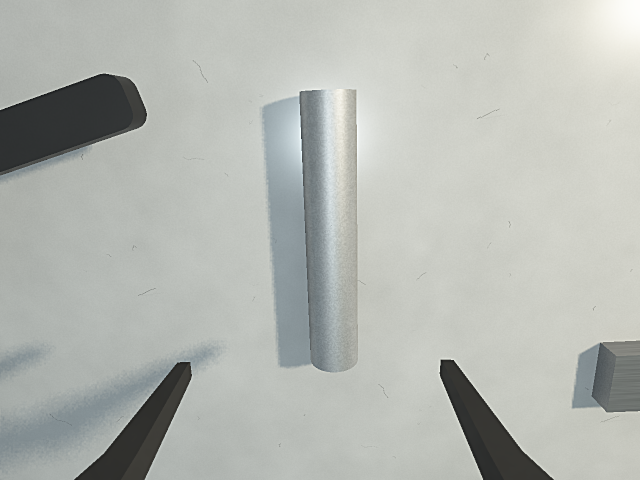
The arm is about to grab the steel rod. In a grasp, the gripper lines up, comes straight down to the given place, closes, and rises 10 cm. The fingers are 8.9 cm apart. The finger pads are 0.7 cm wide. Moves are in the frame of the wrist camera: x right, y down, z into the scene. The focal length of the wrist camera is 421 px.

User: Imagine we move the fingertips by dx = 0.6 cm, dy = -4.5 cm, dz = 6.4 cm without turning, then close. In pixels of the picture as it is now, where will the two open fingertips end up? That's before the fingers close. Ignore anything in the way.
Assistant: (241, 242) and (416, 240)

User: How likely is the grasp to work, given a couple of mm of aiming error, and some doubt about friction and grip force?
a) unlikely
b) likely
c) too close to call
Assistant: a

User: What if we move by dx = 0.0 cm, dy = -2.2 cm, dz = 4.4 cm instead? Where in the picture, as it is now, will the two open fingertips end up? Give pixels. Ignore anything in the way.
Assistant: (220, 291) and (412, 289)

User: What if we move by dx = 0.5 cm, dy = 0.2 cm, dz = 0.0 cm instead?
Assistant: (206, 373) and (455, 371)
